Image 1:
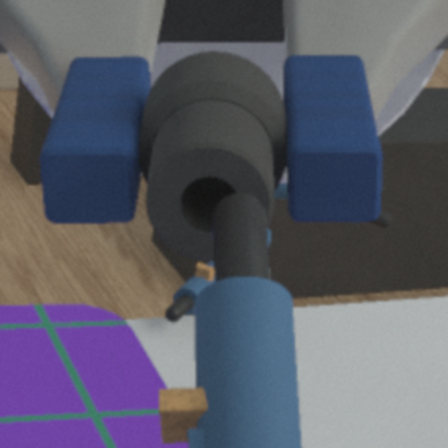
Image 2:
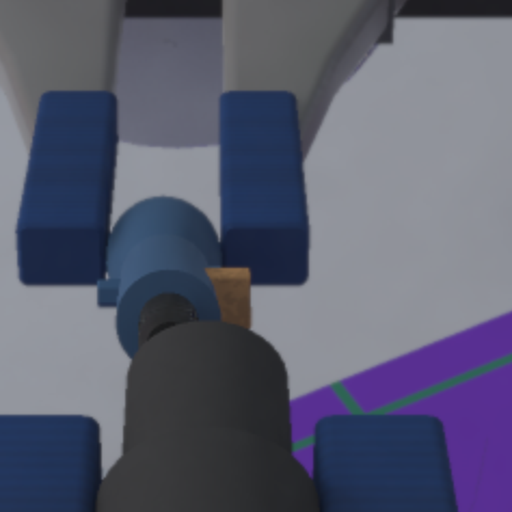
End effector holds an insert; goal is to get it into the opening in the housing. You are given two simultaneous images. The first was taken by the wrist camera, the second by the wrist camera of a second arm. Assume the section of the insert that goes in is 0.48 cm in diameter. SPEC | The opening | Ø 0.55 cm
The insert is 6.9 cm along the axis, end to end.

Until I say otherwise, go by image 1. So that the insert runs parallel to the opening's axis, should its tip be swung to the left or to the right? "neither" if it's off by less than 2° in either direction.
right

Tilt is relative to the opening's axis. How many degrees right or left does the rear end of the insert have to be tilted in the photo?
3.4° left.

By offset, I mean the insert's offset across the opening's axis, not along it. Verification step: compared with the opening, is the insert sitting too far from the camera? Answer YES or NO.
NO

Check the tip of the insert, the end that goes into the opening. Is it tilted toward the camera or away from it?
Toward the camera

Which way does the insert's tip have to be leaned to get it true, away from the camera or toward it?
Away
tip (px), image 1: [239, 206]
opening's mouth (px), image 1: [209, 204]
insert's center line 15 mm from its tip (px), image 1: [245, 345]
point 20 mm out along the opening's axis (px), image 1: [204, 300]
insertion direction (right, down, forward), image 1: [0.00, -0.48, 0.88]
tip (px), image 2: [170, 346]
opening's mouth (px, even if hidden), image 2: [207, 380]
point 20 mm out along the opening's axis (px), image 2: [207, 222]
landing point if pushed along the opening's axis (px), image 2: [169, 370]
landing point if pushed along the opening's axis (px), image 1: [239, 194]
